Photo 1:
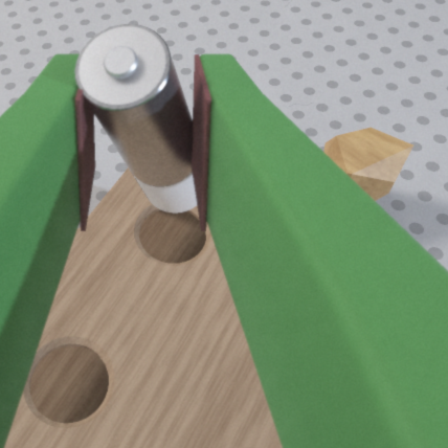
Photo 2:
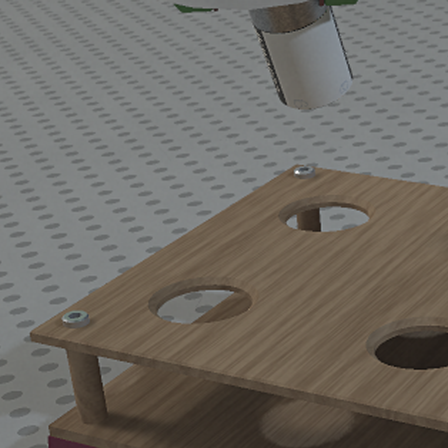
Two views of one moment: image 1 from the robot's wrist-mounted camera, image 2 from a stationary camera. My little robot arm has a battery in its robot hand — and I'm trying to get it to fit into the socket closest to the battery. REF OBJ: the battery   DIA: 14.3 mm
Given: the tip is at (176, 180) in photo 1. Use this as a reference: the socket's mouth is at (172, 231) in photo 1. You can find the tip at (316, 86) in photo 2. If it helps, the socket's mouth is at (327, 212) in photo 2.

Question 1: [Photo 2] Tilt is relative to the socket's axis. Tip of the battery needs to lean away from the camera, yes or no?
No
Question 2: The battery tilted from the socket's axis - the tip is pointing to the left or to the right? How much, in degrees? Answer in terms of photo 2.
11.5° right
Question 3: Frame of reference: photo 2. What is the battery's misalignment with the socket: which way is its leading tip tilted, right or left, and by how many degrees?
Right, 11.5 degrees
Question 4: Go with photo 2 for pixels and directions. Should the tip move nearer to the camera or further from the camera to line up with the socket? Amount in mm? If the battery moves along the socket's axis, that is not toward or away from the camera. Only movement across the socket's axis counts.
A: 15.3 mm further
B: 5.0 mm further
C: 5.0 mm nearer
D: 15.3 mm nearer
B
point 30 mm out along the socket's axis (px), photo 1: (177, 153)
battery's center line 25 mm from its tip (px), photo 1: (154, 133)
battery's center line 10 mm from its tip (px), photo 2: (301, 41)
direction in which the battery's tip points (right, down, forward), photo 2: [0.17, 0.64, 0.75]
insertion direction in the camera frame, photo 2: [0.01, 0.86, 0.51]
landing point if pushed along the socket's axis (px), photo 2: (326, 222)
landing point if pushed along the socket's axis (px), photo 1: (172, 249)
